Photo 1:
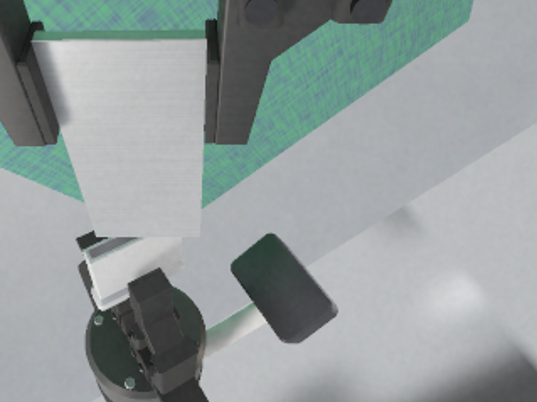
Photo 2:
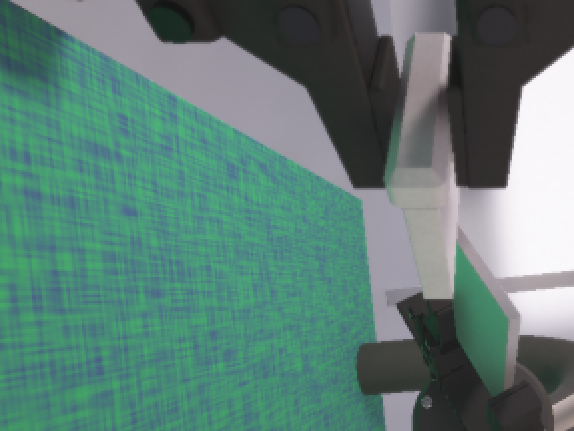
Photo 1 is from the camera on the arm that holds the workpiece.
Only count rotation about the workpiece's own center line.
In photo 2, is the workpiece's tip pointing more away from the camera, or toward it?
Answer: toward
